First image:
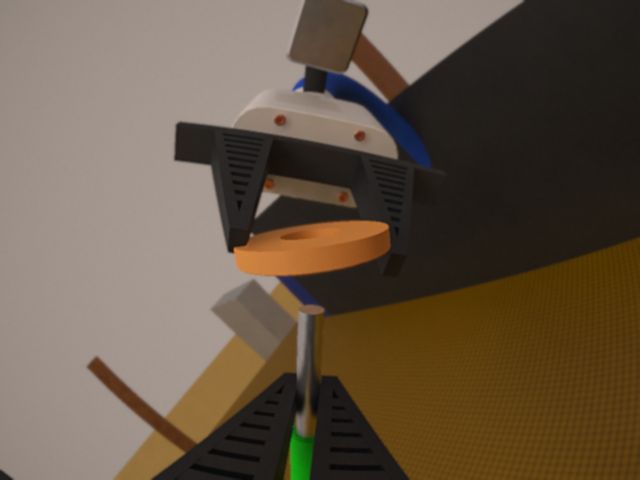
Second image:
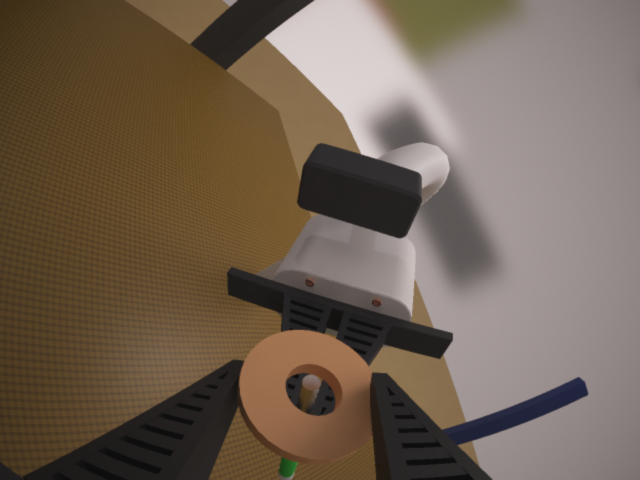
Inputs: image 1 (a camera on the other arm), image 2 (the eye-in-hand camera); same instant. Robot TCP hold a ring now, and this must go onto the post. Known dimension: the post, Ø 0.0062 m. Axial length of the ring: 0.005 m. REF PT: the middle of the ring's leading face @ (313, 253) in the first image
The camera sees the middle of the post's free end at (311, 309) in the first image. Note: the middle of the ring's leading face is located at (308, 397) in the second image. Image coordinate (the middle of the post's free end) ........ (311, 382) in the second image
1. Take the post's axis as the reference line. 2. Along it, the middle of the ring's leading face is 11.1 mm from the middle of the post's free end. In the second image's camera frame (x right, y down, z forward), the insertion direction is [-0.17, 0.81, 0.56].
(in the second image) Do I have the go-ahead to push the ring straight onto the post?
Not yet. Tilt the ring's back end 10 degrees left, pivoting on its leading end. Move the ring 12 mm away from the camera. Then push it straight on.
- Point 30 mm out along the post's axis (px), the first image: (317, 180)
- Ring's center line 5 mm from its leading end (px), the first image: (310, 235)
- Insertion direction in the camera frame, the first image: [-0.05, 0.99, 0.16]
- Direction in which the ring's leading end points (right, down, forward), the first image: [0.12, 0.98, 0.17]
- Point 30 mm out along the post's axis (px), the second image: (327, 325)
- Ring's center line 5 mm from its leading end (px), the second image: (314, 389)
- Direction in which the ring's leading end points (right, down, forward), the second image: [-0.33, 0.76, 0.55]
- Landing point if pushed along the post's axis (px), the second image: (304, 413)
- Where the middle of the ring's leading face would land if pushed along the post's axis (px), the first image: (311, 293)
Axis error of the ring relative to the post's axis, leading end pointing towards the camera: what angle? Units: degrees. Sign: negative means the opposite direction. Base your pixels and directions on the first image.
-1
